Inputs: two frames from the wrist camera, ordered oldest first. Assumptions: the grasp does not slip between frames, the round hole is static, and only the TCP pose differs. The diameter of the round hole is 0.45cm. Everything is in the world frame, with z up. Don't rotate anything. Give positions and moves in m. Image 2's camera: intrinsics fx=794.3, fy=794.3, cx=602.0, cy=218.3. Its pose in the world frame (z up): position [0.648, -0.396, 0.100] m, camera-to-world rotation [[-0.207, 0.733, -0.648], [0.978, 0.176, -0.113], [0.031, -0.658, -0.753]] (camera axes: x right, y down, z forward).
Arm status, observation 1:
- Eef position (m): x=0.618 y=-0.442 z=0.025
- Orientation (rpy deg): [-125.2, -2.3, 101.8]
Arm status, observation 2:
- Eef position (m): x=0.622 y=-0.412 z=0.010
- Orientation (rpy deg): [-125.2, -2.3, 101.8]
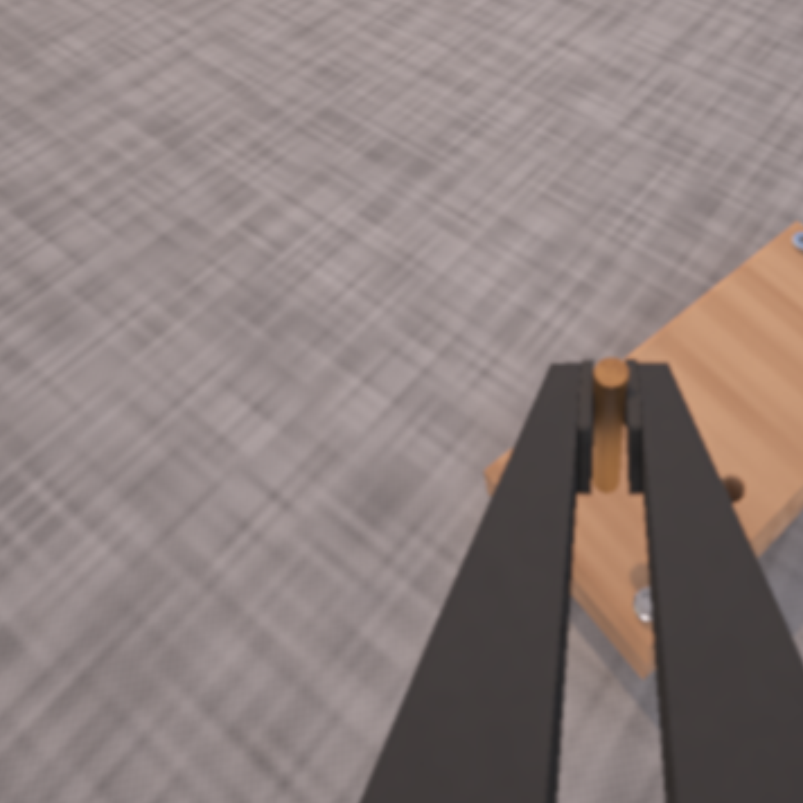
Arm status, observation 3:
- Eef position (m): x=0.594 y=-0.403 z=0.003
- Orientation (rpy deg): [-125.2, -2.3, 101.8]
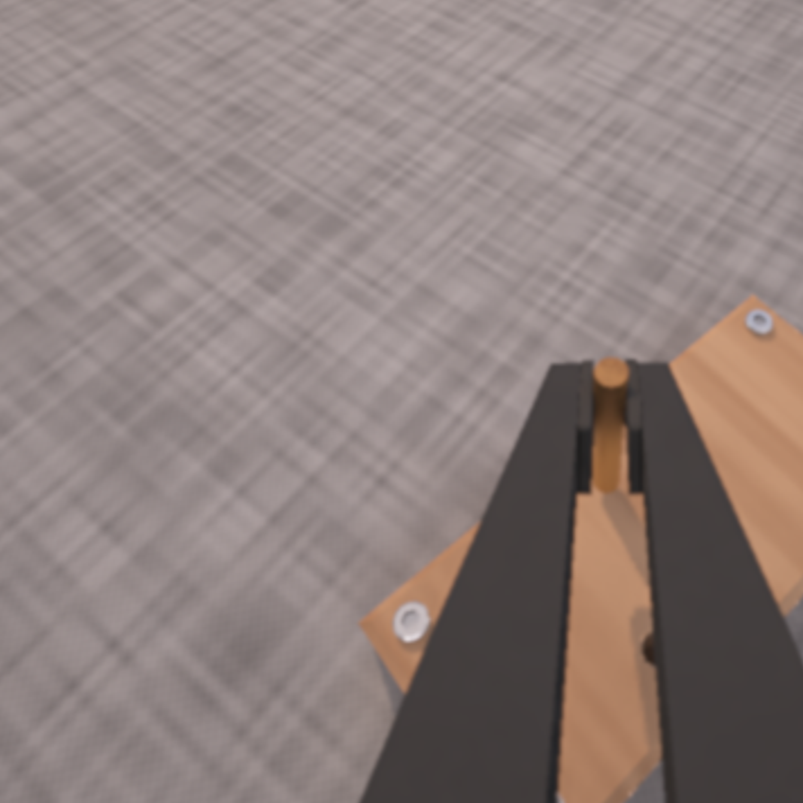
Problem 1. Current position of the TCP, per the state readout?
x=0.594 y=-0.403 z=0.003
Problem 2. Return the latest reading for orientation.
[-125.2, -2.3, 101.8]
